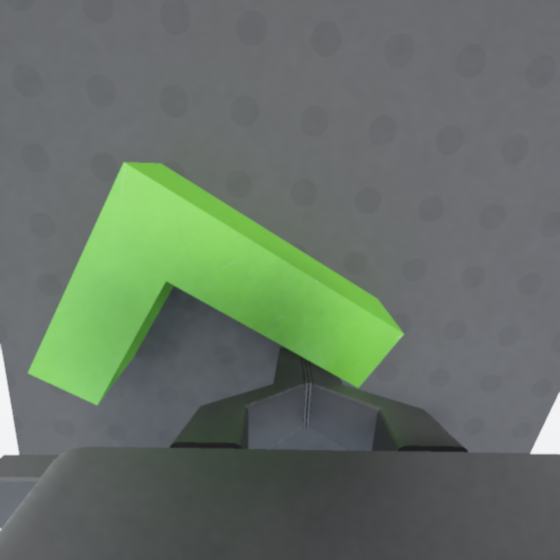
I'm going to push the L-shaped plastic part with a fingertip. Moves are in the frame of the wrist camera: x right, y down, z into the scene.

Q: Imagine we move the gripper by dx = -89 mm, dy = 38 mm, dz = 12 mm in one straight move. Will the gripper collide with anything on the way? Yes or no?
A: No
